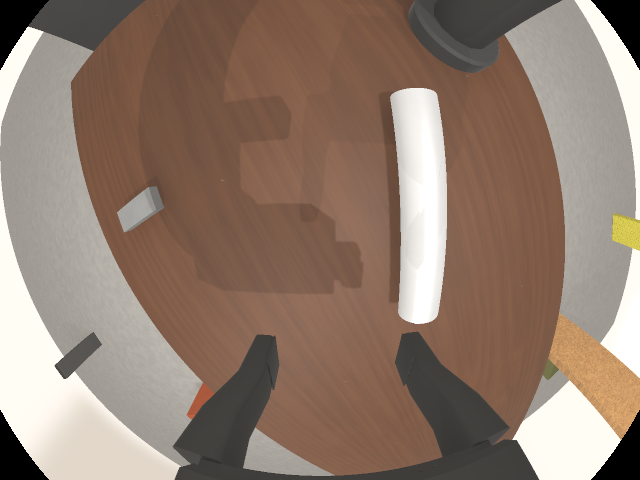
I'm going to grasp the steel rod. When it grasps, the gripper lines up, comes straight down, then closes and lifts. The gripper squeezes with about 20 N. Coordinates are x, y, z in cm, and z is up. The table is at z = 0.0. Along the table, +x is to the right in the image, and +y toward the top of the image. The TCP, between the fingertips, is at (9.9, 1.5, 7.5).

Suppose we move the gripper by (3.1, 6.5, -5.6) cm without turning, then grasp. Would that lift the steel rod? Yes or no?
No

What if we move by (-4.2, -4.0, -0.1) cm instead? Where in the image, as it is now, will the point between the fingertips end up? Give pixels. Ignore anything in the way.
(268, 392)

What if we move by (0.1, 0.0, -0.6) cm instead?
(340, 345)

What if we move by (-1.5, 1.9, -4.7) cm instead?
(312, 282)

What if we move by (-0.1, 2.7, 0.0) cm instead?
(338, 309)
